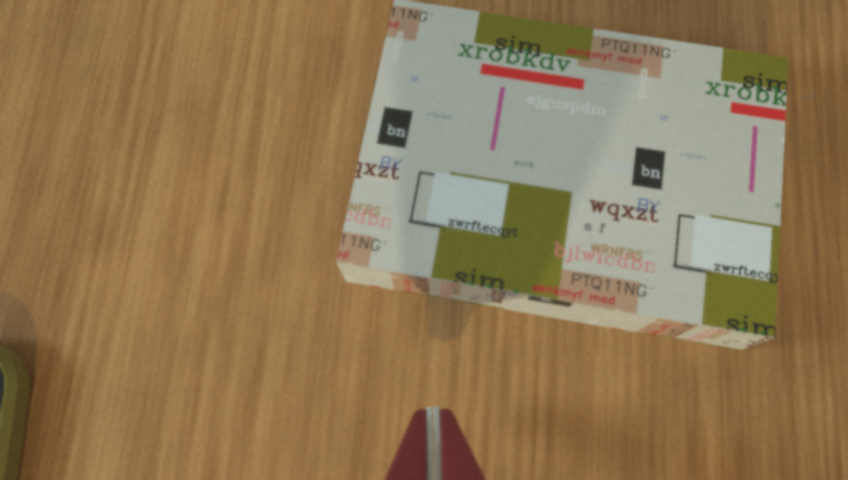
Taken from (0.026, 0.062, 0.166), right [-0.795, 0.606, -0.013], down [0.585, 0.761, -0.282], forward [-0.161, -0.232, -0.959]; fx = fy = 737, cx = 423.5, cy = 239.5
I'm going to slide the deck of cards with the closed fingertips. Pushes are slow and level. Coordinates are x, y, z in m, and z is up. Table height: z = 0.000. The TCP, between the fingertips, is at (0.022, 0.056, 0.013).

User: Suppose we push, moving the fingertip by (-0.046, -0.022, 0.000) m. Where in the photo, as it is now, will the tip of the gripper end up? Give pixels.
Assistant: (541, 205)

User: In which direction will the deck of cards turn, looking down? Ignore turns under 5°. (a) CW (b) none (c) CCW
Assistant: b

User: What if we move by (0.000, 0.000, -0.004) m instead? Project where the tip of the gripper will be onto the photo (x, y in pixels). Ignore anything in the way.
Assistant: (433, 420)

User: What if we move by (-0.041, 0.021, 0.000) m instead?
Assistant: (656, 380)
